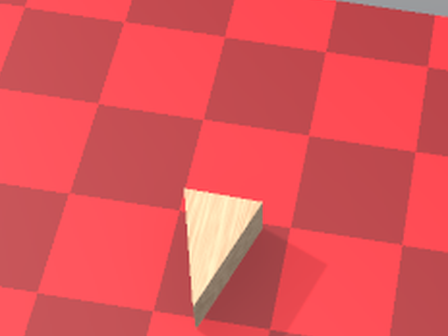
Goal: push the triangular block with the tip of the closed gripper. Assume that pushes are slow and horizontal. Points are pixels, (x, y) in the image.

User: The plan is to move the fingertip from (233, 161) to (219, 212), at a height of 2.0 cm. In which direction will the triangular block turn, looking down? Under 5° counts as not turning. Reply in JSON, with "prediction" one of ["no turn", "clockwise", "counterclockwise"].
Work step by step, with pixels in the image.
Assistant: In the image, it goes mostly down.
The center of mass is at (214, 243). Projected to the push's height, it's at (214, 235).
The push's line passes through the center of mass.
Pushing down, through the center of mass, slides it with almost no turn.
Answer: {"prediction": "no turn"}
